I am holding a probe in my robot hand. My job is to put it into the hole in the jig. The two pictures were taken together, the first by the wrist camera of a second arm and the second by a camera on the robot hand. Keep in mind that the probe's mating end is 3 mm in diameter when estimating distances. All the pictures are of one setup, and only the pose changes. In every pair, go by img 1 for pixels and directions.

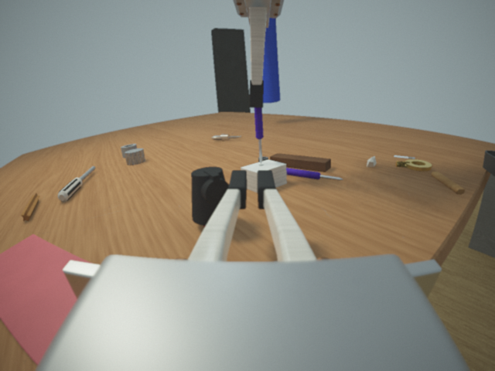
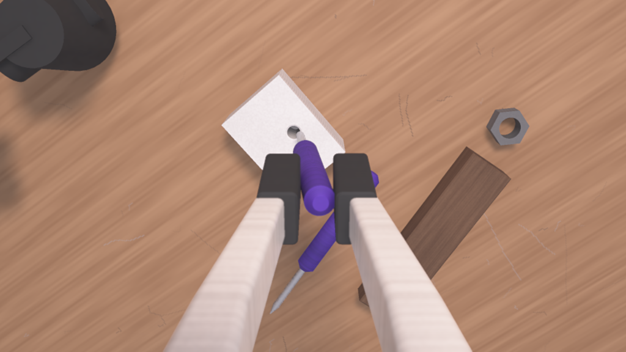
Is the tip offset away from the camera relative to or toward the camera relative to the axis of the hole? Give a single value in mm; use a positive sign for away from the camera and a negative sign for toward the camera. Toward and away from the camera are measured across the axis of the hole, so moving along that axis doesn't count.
2.1
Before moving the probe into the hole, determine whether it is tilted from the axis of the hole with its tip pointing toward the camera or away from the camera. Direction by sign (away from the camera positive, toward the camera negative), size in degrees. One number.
-6
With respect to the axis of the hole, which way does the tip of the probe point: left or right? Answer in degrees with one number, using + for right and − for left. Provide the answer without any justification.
-1
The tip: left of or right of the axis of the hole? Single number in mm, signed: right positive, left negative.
-0.1
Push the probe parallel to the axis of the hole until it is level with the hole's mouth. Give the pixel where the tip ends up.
(261, 164)

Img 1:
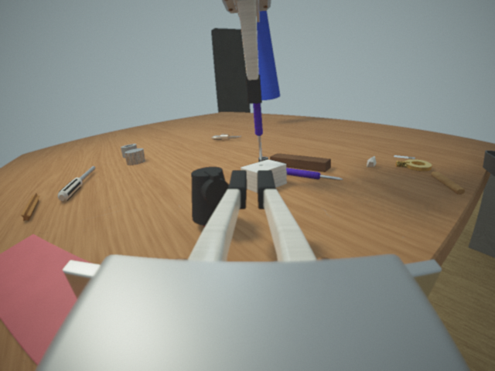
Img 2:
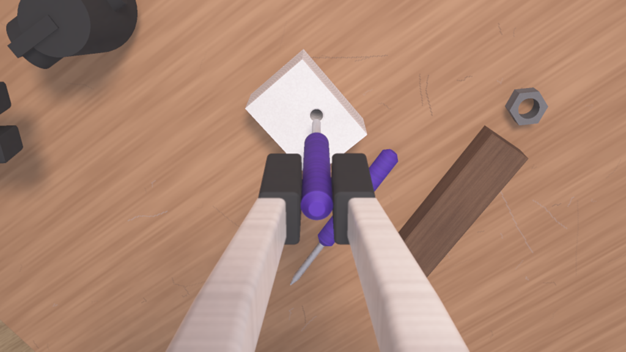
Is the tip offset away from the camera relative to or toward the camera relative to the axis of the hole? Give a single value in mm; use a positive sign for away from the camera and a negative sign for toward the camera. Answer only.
0.0
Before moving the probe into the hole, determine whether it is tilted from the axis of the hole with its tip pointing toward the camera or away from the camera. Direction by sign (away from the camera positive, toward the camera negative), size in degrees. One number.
0
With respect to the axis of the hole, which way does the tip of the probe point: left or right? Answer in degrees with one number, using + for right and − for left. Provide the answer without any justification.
0
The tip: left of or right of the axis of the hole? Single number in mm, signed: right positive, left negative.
0.0
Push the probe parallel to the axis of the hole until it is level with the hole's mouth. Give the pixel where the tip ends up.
(261, 164)

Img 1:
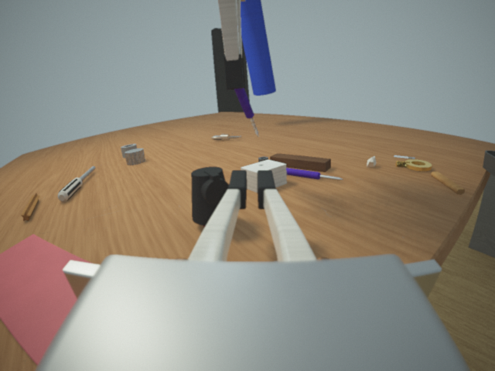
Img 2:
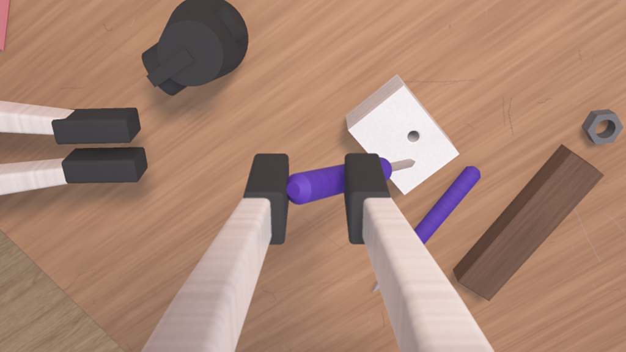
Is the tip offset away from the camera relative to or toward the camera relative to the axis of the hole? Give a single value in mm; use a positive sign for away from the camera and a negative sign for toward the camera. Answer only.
-4.0
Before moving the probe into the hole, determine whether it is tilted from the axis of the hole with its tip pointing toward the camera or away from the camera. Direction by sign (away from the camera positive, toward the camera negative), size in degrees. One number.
33
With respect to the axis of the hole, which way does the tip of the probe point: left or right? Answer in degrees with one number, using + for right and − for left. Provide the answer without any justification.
13
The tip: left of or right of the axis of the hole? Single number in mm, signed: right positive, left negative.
-0.8
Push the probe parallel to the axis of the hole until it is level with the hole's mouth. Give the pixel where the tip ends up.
(260, 166)
